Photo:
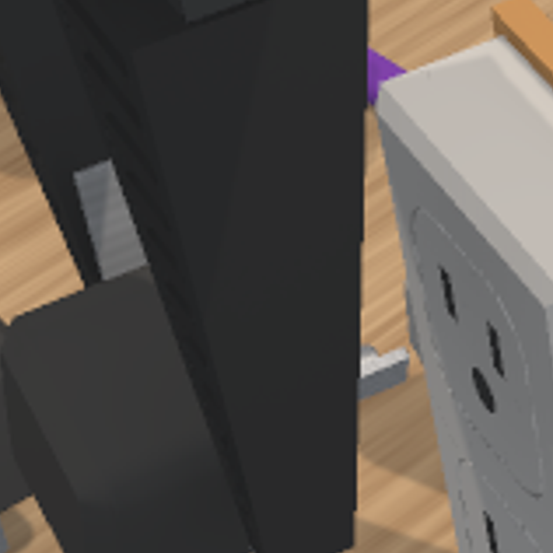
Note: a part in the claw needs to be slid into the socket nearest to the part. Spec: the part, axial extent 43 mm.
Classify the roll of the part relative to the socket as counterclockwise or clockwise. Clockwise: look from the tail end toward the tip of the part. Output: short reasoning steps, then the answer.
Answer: Across its tip, its midline runs from (352, 289) to (407, 387)
Matched to the socket, that would run from (354, 306) to (406, 371)
So it's rolled about 26° clockwise
=> Clockwise

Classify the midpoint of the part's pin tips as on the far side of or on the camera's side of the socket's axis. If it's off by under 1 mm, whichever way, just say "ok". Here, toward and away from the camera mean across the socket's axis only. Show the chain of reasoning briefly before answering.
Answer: Tip at (380, 338), socket at (477, 354)
Gap along the axis ≈ 12.0 mm
Pushed straight in, it lands at (470, 301)
Its miss has a component of 14.3 px towards the camera
Scale that way ≈ 2.24 px/mm
Offset = 14.3 / 2.24 = 6.4 mm
=> Camera's side
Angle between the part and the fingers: 90°
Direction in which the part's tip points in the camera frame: [0.86, -0.42, 0.31]
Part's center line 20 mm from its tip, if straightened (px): (226, 402)
